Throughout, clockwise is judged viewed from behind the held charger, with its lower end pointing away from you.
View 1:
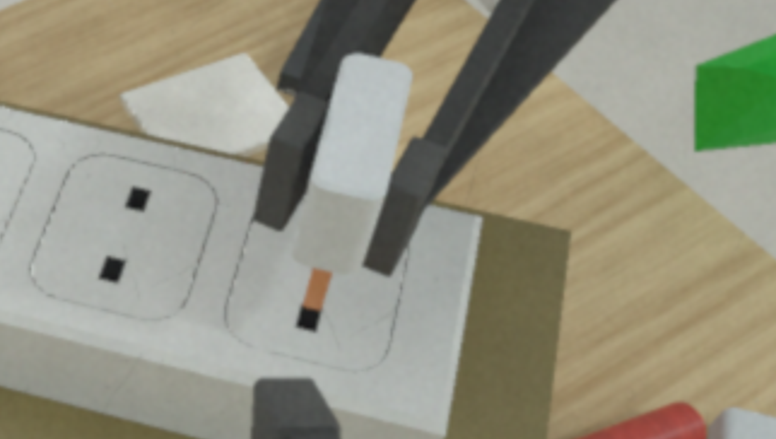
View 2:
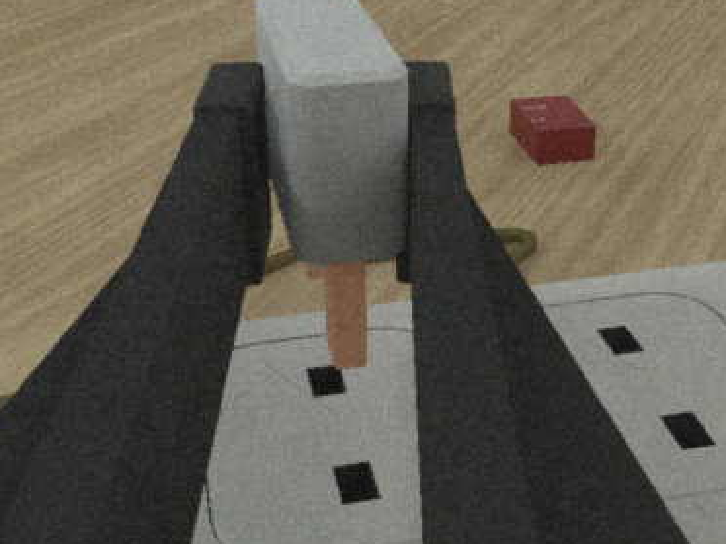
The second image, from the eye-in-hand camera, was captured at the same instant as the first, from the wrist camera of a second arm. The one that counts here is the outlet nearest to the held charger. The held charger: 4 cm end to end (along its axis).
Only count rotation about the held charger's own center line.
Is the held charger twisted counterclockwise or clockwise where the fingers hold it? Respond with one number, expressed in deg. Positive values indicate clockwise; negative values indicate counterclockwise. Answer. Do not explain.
-12

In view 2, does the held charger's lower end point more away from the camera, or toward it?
away
